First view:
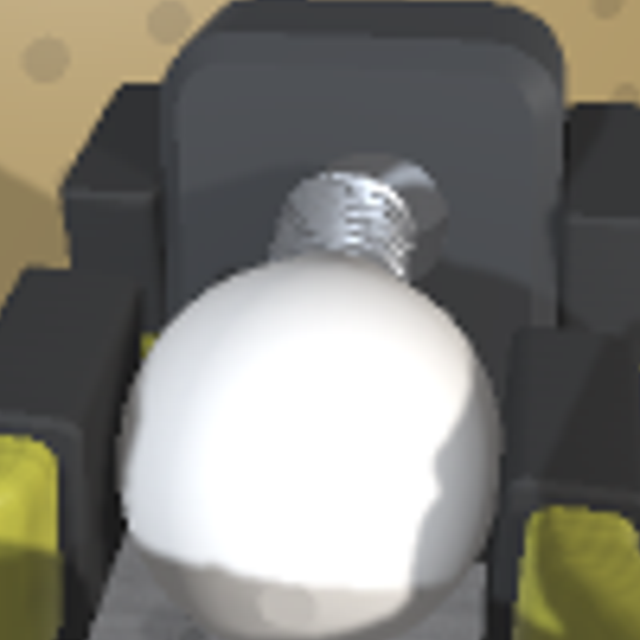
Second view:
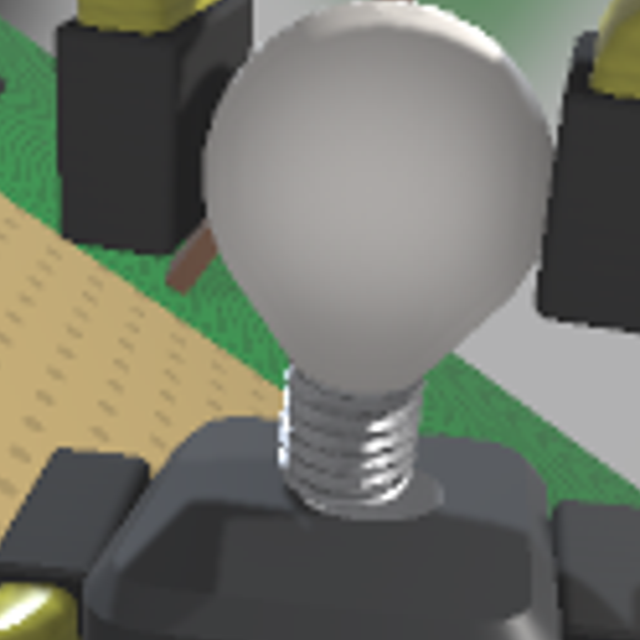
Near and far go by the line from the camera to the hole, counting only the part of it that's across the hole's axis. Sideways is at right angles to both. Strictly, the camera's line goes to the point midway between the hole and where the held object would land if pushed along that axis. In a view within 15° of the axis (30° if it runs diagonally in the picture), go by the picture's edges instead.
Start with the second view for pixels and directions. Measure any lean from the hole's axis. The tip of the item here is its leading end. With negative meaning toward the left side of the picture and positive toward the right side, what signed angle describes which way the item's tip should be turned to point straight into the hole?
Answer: +3°

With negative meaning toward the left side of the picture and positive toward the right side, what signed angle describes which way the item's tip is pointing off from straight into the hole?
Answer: -3°

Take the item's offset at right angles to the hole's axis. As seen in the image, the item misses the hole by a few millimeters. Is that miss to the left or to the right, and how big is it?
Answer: To the left, 2.3 mm

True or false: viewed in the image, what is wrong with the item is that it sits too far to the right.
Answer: False

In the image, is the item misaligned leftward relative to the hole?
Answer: Yes

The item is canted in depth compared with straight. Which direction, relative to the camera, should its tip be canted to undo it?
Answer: Toward the camera
